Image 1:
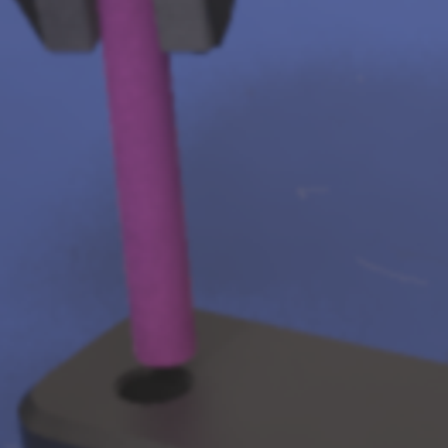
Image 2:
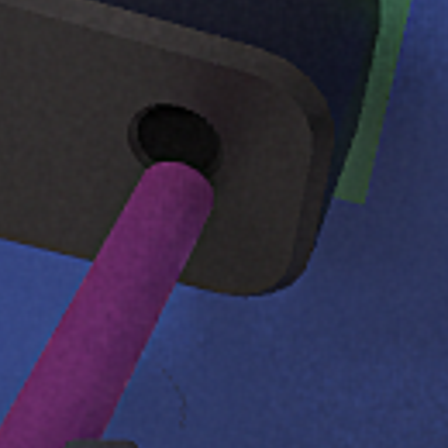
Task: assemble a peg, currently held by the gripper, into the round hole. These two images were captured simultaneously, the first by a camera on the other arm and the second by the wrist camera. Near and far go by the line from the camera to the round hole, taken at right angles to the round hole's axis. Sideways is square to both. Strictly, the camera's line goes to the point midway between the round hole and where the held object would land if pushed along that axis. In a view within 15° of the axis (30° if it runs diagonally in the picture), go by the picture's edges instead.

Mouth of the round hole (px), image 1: (154, 384)
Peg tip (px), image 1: (165, 350)
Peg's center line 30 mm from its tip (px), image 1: (137, 67)
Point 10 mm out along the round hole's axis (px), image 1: (144, 292)
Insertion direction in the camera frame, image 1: [0.06, 0.93, 0.37]
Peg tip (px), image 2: (177, 192)
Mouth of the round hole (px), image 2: (175, 144)
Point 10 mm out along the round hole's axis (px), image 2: (137, 213)
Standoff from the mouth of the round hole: 2 mm
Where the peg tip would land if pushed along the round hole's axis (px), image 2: (183, 181)
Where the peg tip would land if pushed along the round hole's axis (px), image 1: (167, 365)
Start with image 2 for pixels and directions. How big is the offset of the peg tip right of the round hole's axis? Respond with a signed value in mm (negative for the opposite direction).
2
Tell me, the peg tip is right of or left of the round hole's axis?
Right
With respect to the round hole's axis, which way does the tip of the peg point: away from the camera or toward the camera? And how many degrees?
0°
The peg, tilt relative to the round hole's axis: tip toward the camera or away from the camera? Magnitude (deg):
0°
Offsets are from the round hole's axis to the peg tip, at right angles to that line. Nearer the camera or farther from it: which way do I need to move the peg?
Nearer the camera.
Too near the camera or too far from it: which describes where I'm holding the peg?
Too far from it.
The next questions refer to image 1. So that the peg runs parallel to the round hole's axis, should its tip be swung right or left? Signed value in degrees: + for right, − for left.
0
